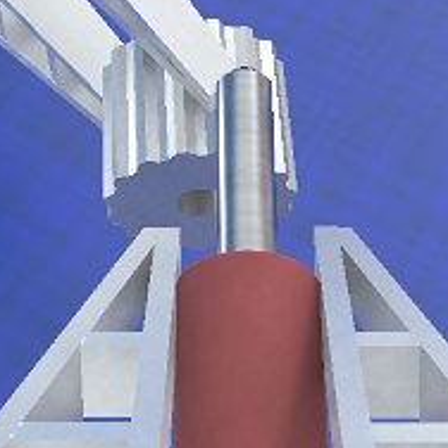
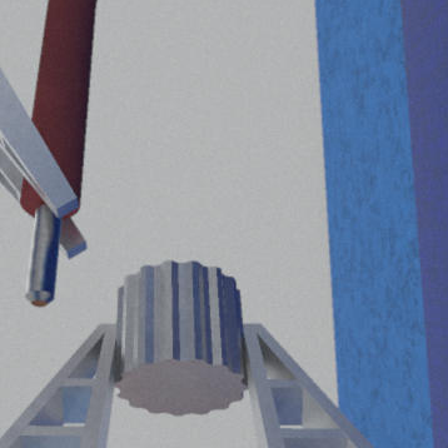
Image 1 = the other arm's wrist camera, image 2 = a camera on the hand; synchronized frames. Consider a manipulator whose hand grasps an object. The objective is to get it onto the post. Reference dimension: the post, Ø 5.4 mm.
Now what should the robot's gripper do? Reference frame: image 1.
Tilt the object's rear end 3 degrees right, pivoting on its leading end. Move the object 4.5 mm right and 25.8 mm closer to the camera. Then slide it straight on.
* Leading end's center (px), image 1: x=200, y=203
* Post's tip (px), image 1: x=243, y=75
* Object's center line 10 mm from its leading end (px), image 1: x=195, y=126
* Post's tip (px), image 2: x=39, y=303
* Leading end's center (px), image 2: x=178, y=293
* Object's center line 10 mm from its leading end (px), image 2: x=179, y=346
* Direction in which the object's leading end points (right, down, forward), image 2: [0.03, -0.74, 0.67]
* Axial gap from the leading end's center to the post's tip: 0.8 mm
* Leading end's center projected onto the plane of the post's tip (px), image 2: x=178, y=289
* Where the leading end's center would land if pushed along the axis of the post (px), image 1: x=200, y=209

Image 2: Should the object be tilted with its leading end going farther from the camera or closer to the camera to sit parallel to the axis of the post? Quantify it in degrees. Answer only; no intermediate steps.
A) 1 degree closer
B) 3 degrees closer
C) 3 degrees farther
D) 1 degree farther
B

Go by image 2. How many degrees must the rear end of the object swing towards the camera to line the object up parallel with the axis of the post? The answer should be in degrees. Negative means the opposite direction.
-3

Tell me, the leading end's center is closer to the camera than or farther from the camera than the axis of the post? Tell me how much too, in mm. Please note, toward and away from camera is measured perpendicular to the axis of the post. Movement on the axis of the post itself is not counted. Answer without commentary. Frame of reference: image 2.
7.7 mm closer

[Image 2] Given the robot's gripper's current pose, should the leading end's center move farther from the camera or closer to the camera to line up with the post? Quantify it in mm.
7.7 mm farther
